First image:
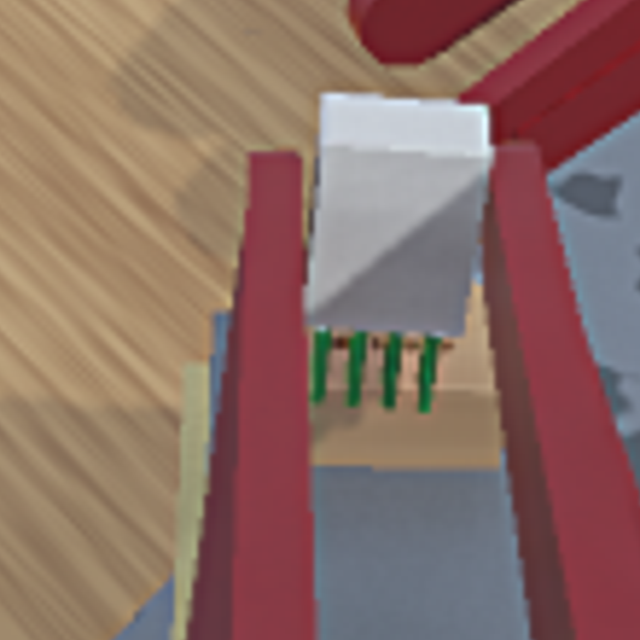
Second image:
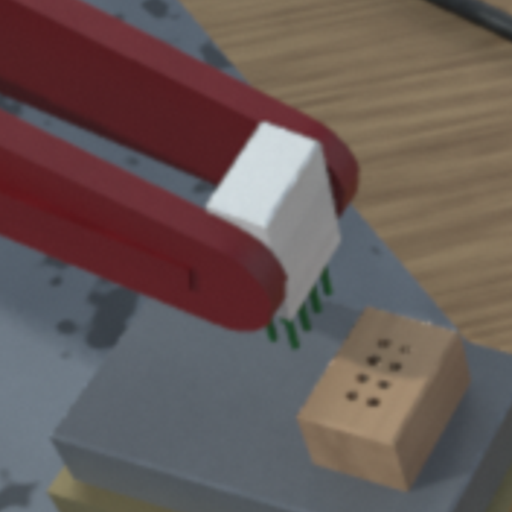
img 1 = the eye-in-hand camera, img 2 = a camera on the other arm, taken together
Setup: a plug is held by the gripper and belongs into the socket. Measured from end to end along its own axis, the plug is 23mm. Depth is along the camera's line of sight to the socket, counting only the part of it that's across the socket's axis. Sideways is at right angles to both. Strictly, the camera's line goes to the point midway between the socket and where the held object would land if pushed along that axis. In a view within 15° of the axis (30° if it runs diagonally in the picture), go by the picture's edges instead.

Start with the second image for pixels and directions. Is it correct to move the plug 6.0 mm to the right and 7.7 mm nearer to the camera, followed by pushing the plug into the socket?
No. Tilt the plug's top 3° to the left and 7° further from the camera, pivoting on its tip. Then make that move, and slide it straight in.
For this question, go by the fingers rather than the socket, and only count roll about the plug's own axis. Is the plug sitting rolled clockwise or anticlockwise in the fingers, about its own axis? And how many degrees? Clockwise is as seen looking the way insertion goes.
clockwise, 1°
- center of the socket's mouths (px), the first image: (393, 331)
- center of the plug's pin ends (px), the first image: (370, 393)
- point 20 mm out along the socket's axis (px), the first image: (407, 127)
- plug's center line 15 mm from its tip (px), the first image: (393, 222)
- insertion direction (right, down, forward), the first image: [-0.04, 0.76, 0.64]
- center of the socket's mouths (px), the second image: (379, 371)
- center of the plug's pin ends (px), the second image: (301, 315)
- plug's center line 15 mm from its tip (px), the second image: (278, 227)
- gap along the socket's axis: 3.2 mm
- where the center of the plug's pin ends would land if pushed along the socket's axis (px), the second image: (307, 334)
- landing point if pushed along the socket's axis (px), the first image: (368, 424)
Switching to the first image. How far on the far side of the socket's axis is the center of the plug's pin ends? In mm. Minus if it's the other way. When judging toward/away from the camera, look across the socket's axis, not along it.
-9.7
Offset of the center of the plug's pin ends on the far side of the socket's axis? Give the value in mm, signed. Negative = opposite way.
-9.7
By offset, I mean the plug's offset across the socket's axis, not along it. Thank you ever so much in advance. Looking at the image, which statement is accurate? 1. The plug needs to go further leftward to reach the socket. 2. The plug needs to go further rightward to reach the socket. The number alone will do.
2
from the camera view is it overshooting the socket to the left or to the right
to the left
